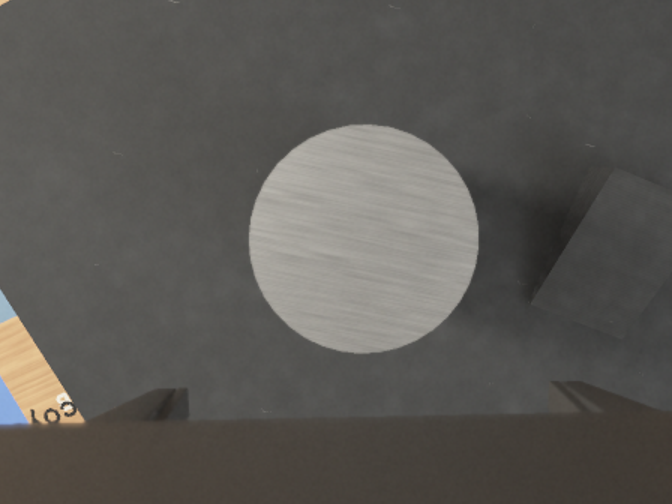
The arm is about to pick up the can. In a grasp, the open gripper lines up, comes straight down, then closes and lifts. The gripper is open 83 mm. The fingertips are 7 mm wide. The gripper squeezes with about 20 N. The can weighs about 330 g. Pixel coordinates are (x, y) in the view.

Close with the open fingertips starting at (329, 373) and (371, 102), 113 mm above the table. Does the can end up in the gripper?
Yes.
